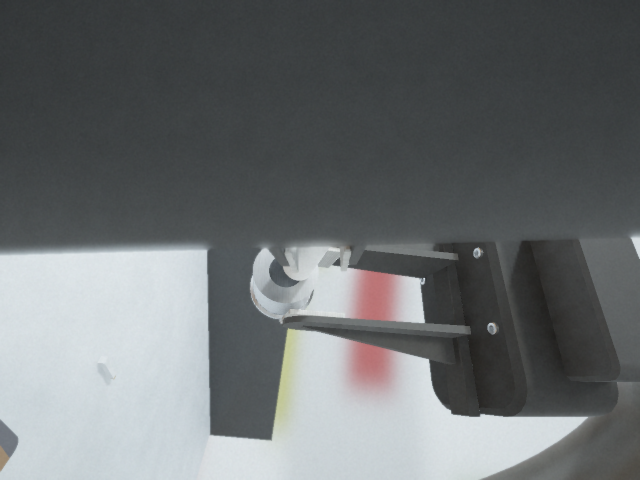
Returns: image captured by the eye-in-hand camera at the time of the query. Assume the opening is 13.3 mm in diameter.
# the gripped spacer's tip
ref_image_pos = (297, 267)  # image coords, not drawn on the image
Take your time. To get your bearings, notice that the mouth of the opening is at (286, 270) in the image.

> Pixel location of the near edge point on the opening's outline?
(281, 286)
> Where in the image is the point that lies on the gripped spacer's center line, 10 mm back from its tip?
(305, 253)
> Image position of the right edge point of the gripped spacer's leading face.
(311, 272)
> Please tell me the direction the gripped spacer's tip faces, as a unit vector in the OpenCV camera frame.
[-0.35, 0.55, 0.76]
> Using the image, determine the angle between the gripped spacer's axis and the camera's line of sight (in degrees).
34.5
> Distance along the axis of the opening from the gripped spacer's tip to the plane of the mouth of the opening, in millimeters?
2 mm
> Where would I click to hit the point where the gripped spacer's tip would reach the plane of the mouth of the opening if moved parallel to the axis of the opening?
(297, 268)
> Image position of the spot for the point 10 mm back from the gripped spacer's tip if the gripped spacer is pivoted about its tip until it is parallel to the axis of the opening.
(300, 258)
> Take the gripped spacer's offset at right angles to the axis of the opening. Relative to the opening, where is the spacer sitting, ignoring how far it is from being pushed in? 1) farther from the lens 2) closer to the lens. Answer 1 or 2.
1
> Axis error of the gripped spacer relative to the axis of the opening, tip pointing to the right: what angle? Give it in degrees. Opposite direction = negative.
-8.6
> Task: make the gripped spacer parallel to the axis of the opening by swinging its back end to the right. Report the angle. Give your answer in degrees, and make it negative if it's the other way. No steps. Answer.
-8.6
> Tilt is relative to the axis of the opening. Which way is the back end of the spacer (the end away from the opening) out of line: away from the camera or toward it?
Away from the camera
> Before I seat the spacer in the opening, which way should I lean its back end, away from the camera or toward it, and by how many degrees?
Toward the camera, by 13.1 degrees.
